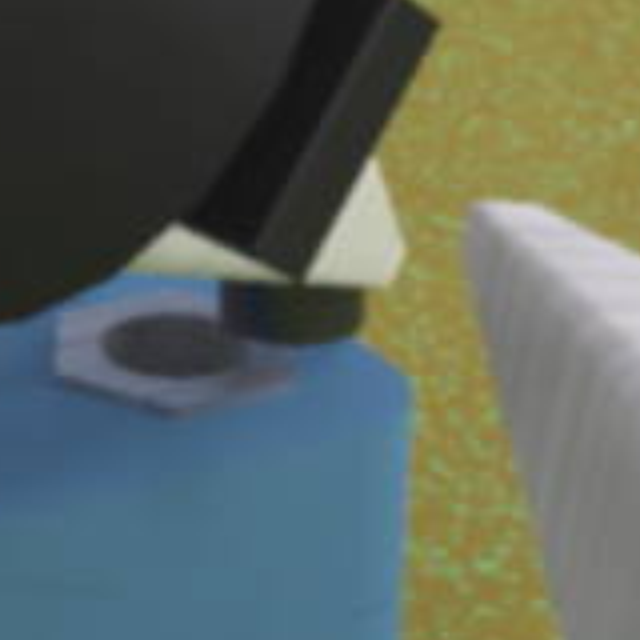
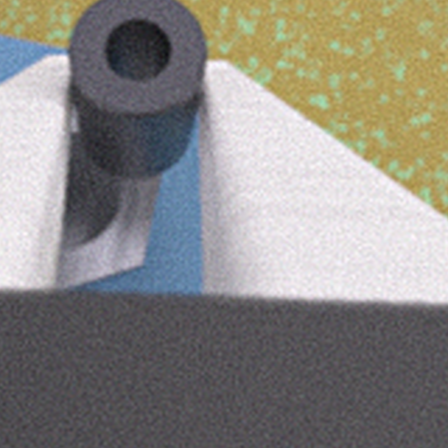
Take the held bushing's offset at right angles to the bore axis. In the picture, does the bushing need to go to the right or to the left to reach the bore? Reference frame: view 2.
It needs to go to the left.

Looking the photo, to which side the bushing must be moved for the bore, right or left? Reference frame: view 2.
Left

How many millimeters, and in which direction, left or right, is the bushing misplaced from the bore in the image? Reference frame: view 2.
9 mm, right

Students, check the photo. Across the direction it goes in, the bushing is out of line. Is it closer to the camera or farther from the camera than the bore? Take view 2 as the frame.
Farther

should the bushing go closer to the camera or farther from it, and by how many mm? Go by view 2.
closer to the camera, 6 mm

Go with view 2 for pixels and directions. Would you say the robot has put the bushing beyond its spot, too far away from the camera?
Yes
